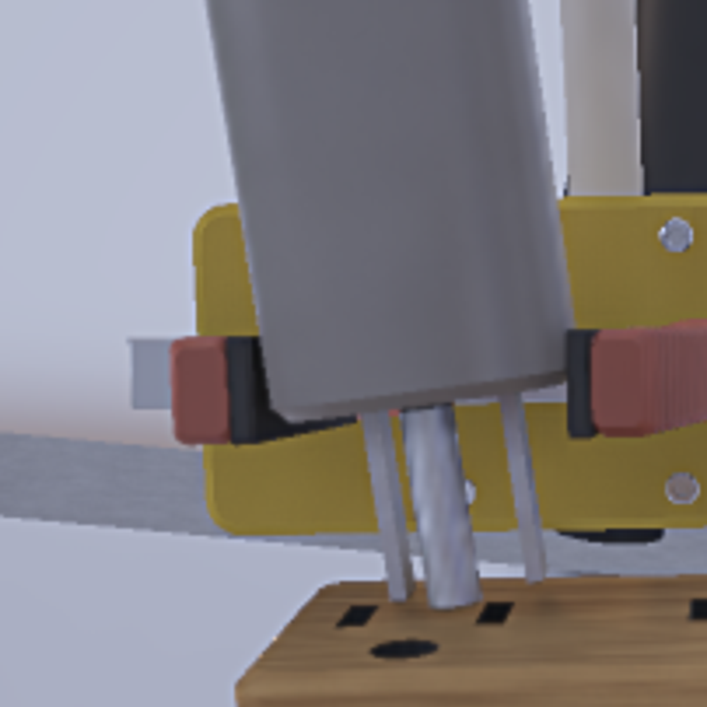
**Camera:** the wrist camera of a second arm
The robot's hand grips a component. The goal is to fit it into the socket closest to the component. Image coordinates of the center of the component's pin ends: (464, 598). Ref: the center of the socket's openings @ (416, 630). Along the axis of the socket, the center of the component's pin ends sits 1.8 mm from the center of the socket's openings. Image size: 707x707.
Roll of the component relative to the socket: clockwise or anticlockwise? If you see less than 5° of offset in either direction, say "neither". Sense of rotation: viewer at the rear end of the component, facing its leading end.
neither

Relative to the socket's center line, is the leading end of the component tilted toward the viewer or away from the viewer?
Toward

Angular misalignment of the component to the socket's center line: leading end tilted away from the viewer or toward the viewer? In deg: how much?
Toward, 7°

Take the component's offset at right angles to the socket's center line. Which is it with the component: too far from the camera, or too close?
Too far from the camera, 3 mm.

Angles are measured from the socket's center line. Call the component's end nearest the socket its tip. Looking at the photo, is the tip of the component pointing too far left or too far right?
It's pointing too far right.

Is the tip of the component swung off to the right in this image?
Yes.
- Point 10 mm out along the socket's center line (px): (409, 521)
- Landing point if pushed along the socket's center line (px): (465, 616)
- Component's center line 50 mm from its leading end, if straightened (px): (431, 32)
